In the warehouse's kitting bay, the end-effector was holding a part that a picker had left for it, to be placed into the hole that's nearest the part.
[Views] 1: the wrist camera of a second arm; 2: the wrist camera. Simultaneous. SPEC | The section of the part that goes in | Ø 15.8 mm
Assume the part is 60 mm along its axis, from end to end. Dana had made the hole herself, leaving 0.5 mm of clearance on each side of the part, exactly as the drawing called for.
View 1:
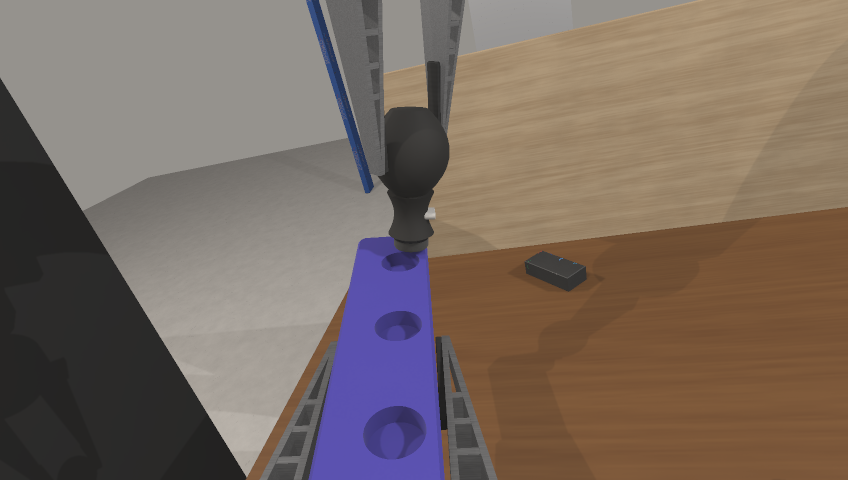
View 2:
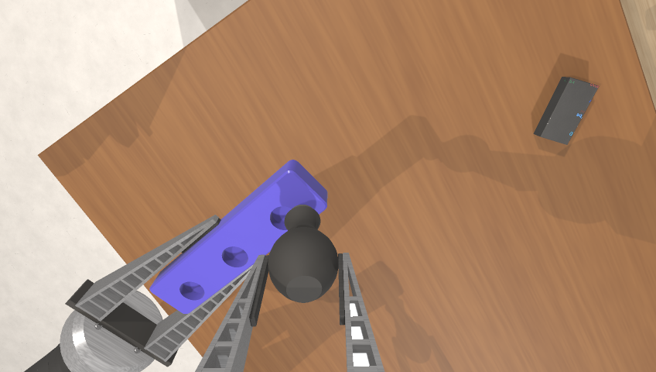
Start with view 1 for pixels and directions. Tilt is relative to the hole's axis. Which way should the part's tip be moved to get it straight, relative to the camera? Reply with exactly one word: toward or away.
away
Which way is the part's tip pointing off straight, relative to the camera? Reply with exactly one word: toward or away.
toward
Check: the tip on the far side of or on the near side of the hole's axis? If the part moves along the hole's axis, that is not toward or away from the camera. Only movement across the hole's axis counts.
far side
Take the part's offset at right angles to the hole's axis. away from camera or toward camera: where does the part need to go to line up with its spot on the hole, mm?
toward camera, 10.4 mm
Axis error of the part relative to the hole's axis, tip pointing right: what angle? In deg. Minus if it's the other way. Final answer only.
-3
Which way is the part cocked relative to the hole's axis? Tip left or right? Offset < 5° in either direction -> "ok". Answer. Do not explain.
ok
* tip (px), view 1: [411, 245]
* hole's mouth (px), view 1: [400, 261]
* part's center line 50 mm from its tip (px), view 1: [409, 134]
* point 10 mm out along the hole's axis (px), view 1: [398, 241]
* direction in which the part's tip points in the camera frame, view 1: [0.00, 0.92, 0.39]
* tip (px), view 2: [302, 215]
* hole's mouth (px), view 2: [283, 218]
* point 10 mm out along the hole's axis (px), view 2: [281, 228]
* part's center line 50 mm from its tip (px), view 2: [303, 273]
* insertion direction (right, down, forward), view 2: [0.02, -0.46, 0.89]
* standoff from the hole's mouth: 1.9 mm
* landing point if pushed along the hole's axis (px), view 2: [302, 213]
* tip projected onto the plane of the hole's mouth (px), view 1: [411, 249]
